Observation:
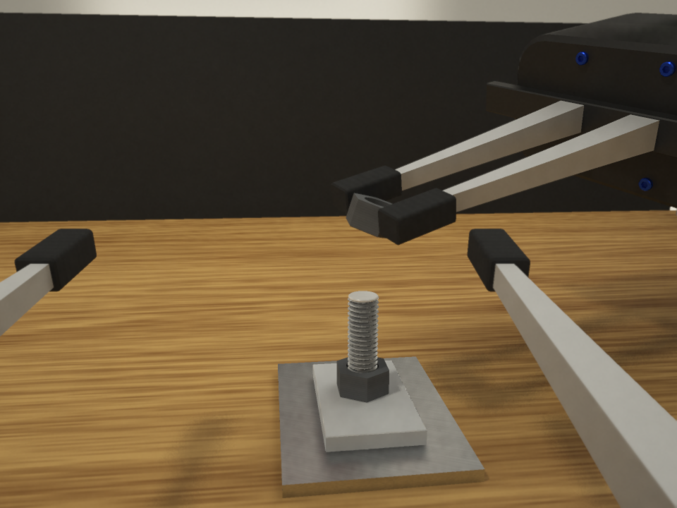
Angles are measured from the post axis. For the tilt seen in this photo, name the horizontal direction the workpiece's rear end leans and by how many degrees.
Right, 18°

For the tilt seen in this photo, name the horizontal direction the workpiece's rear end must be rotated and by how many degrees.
Left, 18°

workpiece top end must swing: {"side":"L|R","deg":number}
{"side":"L","deg":18}

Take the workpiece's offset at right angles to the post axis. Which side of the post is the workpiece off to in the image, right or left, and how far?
Right, 2.4 mm

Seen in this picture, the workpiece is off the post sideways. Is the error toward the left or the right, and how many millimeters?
Toward the right, 2.4 mm
